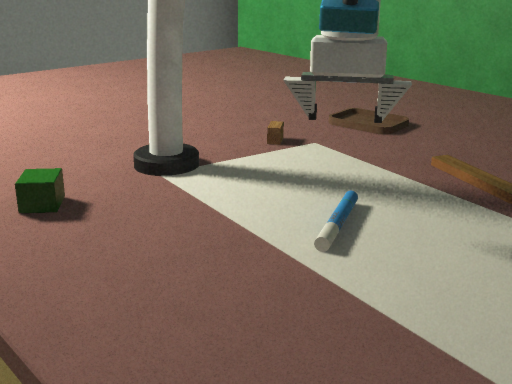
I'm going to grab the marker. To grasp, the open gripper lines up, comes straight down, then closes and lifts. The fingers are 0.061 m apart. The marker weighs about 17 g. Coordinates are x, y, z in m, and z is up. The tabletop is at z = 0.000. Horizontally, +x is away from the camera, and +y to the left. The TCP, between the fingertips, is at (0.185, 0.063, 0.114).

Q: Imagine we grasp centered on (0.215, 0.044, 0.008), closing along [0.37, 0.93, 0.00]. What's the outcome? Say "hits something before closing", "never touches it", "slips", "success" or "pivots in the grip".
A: success
